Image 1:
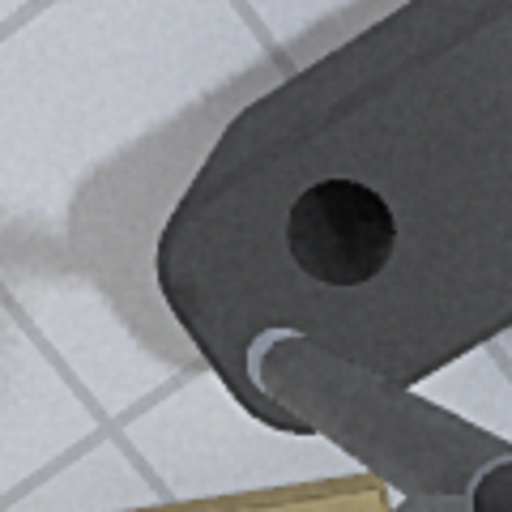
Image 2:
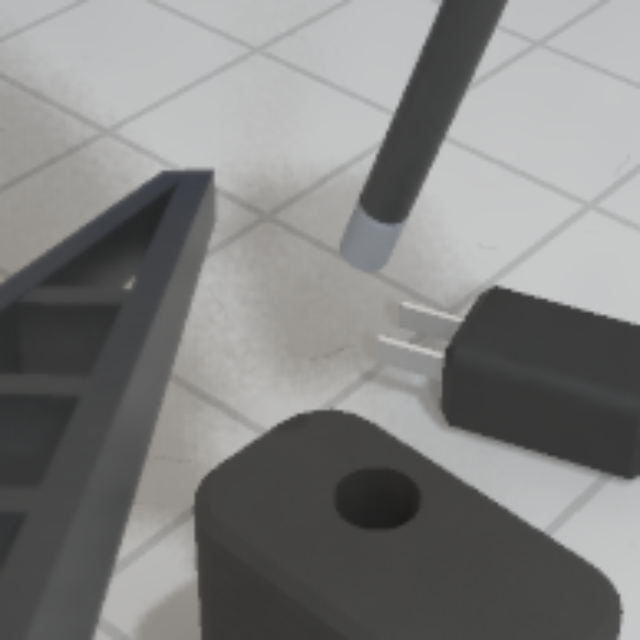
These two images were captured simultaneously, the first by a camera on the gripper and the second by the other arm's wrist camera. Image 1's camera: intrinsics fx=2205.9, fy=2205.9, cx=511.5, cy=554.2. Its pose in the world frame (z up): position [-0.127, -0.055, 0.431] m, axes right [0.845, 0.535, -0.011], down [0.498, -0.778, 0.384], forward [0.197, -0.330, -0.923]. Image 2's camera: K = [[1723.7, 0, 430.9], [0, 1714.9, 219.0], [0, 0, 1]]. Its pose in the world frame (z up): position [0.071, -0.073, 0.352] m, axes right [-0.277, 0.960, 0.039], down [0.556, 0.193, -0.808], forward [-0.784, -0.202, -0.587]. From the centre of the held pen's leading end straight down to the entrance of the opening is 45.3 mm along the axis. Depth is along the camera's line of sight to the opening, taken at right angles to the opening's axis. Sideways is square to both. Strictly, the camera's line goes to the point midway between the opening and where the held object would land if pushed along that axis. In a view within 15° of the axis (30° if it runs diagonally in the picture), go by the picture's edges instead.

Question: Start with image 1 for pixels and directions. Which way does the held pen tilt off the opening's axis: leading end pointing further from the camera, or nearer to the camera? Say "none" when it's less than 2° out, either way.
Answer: further

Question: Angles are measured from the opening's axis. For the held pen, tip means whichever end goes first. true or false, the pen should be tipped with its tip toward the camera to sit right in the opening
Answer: true

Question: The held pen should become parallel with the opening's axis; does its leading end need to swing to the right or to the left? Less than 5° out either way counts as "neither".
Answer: right

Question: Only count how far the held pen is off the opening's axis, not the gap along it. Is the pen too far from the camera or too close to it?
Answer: Too far from the camera, by 3 mm.

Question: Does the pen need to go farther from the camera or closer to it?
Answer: Closer to the camera, by 3 mm.
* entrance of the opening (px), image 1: (341, 233)
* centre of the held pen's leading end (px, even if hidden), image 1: (279, 361)
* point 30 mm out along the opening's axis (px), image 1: (319, 299)
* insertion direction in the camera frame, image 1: [0.01, -0.38, 0.92]
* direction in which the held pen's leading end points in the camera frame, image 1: [-0.25, -0.18, 0.95]
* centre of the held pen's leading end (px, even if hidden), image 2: (362, 256)
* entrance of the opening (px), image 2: (377, 498)
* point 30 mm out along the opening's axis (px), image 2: (381, 350)
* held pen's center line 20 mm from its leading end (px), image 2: (403, 161)
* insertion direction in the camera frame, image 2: [-0.04, 0.81, 0.59]
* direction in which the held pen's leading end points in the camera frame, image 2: [-0.30, 0.64, 0.71]
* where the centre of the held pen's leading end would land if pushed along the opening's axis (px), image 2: (357, 487)
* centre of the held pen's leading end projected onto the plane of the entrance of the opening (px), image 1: (318, 251)
